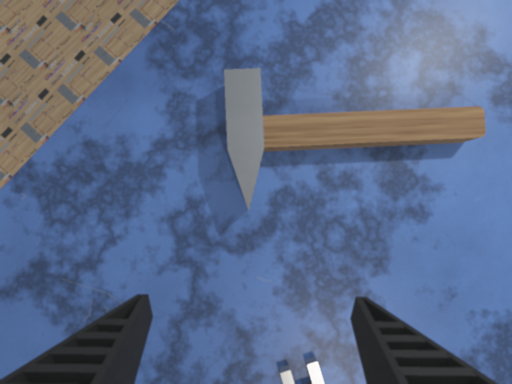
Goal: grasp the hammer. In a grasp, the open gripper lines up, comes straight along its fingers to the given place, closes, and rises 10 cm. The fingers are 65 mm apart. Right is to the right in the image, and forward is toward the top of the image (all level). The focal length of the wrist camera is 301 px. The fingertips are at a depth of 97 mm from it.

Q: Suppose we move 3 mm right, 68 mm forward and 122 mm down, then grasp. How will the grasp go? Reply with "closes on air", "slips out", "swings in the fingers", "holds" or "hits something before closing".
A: holds

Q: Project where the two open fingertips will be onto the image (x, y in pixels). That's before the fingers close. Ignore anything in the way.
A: (213, 154) and (301, 155)

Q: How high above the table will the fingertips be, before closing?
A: 20 mm

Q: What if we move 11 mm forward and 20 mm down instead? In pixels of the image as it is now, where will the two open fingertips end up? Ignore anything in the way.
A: (169, 258) and (335, 260)

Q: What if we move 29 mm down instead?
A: (174, 281) and (329, 283)

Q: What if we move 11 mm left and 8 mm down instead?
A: (126, 298) and (314, 300)

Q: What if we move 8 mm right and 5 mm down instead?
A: (179, 301) and (372, 303)

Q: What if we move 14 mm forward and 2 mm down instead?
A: (153, 260) and (350, 262)

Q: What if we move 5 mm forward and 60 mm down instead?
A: (190, 255) and (314, 257)

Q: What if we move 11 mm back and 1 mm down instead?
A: (151, 340) and (352, 341)
